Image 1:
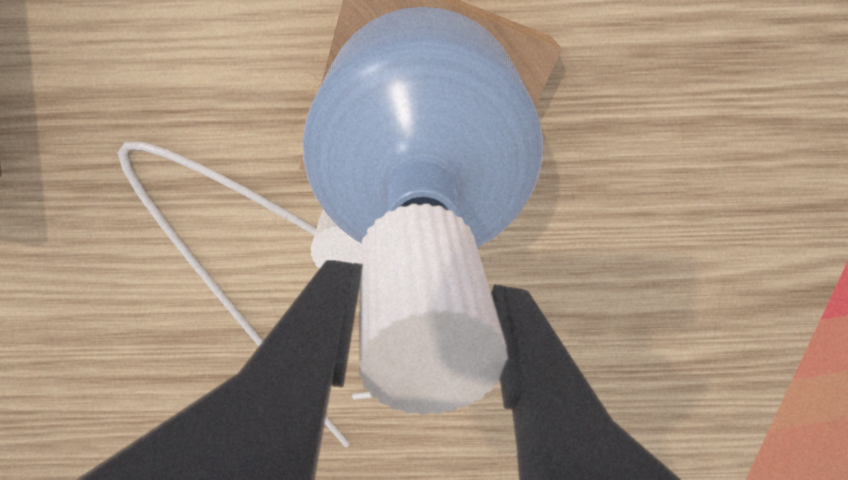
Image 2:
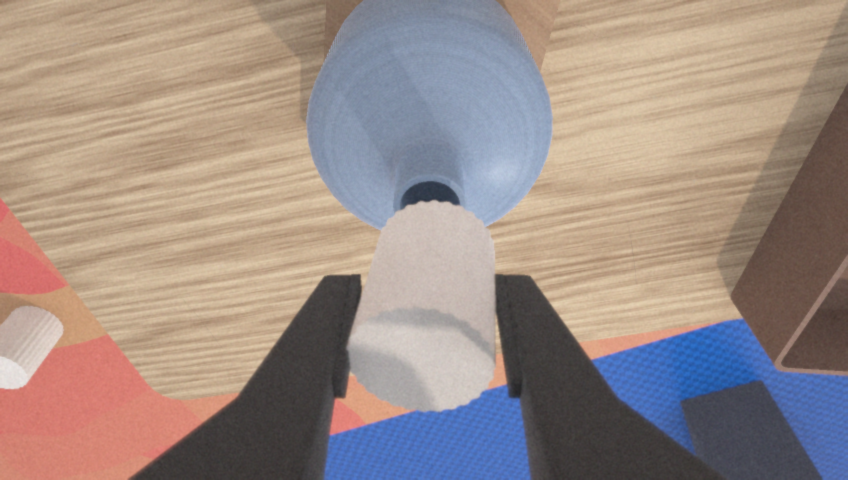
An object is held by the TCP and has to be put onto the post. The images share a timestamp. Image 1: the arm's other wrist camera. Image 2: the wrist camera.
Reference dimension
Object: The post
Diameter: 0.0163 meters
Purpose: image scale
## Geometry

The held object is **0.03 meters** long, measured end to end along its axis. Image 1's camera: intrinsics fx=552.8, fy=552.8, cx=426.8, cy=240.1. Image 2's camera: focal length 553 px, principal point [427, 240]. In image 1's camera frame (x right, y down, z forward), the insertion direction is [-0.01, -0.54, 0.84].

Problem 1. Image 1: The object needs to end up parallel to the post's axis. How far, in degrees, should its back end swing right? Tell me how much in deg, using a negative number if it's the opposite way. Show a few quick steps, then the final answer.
Leading end at [418, 253]
30 mm back along its center line: [433, 366]
If it were straight, that would be at [416, 361]
The difference has a component of 17.2 px right
At about 6.4 px/mm, that's 17.2 / 6.4 = 2.7 mm
Its back end leans asin(2.7 / 30) = 5° that way, so its leading end points left
Answer: -5

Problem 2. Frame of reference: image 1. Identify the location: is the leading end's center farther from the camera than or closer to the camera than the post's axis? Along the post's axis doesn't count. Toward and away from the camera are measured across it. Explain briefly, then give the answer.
Image 1: leading end at [418, 253], post at [422, 223]
Image 2: leading end at [436, 250], post at [430, 207]
Let g be the gap along the axis, d the offset away from image 1's camera, and s the offset to the right in image 1
s ≈ -0.9 mm
In image 1 it looks 6.2 mm out along the axis: 0.51 g + 0.86 d + 0.01 s = 6.2
In image 2 it looks 8.7 mm out along the axis: 0.54 g - 0.83 d + 0.14 s = 8.7
Solving: g = 14.4 mm, d = -1.3 mm
Answer: Closer

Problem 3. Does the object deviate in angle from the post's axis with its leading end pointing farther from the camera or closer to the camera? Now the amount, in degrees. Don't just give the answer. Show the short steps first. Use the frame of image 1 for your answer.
Leading end at [418, 253]
30 mm back along its center line: [433, 366]
If it were straight, that would be at [416, 361]
The difference has a component of 5.5 px farther from the camera
At about 4.63 px/mm, that's 5.5 / 4.63 = 1.2 mm
Its back end leans asin(1.2 / 30) = 2° that way, so its leading end points closer to the camera
Answer: 2° closer
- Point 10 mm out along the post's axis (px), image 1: [422, 247]
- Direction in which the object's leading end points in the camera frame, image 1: [-0.10, -0.57, 0.82]
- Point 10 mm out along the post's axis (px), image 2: [430, 233]
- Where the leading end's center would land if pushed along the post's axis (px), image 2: [435, 211]
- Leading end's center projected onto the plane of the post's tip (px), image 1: [418, 217]

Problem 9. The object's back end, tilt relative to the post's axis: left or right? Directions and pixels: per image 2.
Left

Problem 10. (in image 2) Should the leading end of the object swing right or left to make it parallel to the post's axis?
Left
